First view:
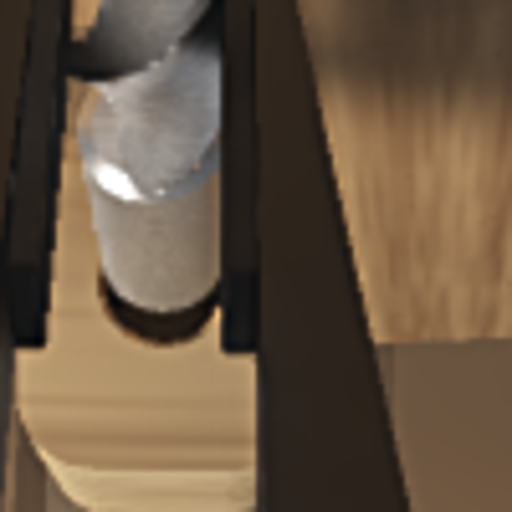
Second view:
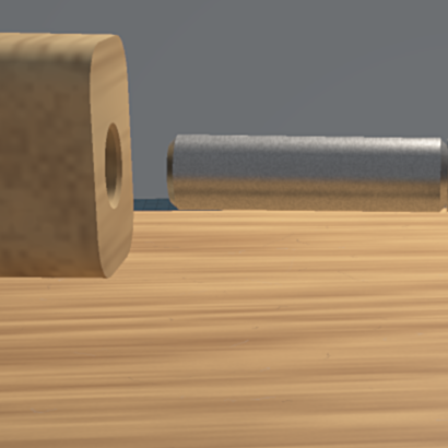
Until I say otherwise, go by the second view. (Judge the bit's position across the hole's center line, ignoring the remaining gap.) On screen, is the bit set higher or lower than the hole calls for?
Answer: lower
